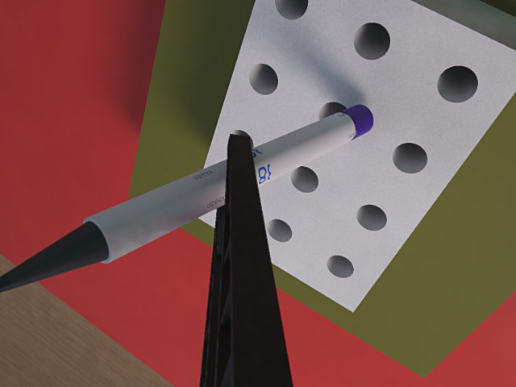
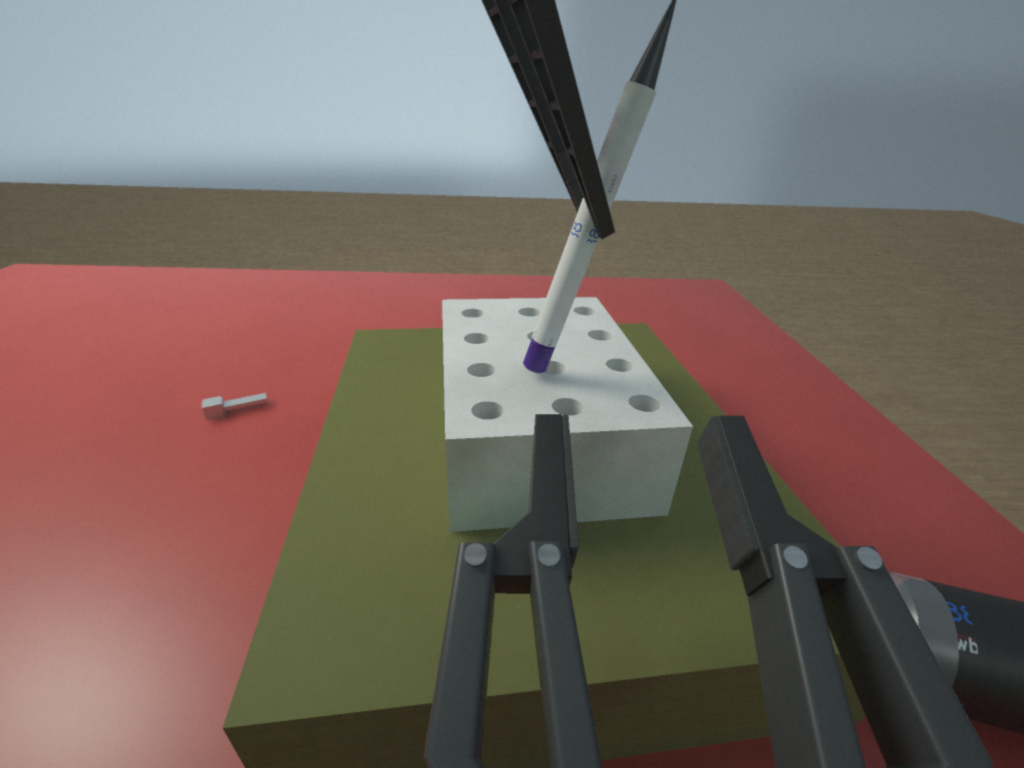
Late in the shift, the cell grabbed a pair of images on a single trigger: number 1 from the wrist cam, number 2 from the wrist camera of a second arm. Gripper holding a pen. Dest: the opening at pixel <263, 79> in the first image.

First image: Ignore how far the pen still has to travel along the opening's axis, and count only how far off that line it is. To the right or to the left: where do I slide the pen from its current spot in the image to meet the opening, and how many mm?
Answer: To the left, 38 mm
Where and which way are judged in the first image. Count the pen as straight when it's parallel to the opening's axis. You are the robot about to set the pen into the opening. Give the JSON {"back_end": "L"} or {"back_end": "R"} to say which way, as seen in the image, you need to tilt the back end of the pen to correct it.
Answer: {"back_end": "R"}
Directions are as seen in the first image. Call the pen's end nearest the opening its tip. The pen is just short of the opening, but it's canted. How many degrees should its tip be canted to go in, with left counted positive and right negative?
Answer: +16°
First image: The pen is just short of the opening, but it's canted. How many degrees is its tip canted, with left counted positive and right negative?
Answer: -16°
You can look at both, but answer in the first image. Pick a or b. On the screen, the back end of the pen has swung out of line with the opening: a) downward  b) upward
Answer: b
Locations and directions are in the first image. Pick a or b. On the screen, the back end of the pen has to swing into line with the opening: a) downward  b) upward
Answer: a
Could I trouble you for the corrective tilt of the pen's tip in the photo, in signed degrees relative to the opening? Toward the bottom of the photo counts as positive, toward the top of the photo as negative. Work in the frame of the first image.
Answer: -3°
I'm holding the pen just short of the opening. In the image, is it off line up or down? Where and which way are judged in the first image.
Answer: down
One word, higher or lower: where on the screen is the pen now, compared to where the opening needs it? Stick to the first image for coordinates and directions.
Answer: lower
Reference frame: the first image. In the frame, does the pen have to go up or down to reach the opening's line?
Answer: It has to go up in the frame.
